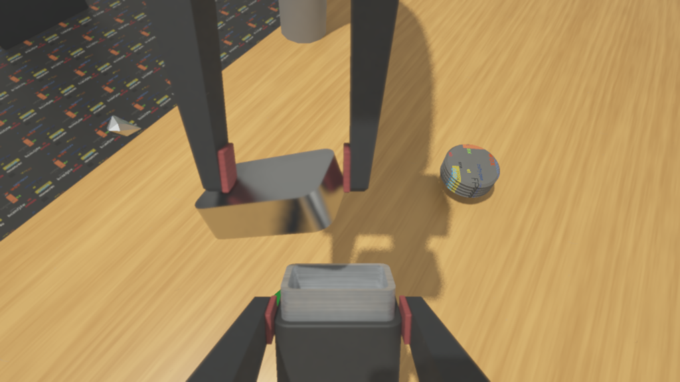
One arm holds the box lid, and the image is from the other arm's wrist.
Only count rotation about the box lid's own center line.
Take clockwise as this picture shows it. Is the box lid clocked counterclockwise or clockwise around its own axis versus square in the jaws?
Clockwise
